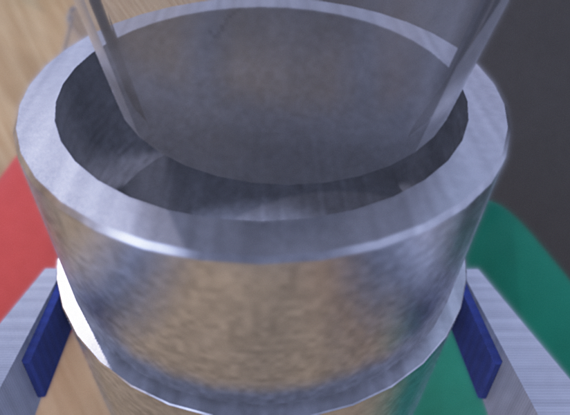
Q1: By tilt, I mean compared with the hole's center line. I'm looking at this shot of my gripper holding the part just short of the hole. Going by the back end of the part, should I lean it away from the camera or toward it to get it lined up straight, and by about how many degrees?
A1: Away from the camera, 4.6°

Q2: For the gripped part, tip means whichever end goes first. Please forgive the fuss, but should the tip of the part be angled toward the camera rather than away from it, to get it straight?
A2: Yes

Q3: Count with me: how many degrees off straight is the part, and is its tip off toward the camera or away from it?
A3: 4.6 degrees, away from the camera.

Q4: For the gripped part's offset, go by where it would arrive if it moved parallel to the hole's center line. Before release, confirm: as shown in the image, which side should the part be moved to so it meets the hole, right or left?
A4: Left

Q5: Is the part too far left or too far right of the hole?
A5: right
